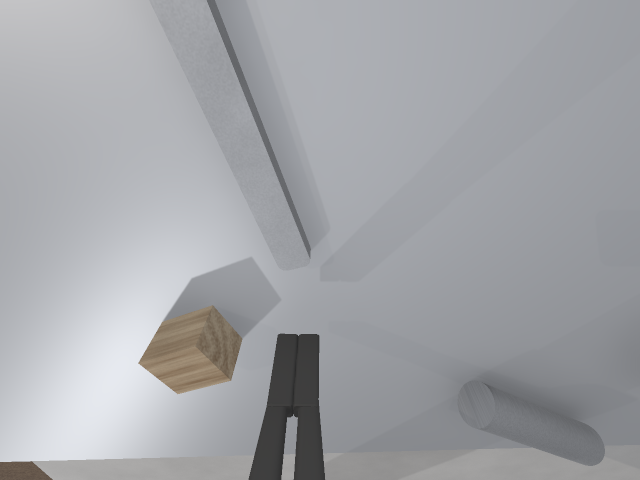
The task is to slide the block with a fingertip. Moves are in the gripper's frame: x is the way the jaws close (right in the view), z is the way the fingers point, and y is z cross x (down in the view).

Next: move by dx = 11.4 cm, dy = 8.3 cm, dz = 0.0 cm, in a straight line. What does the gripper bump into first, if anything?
The steel rod
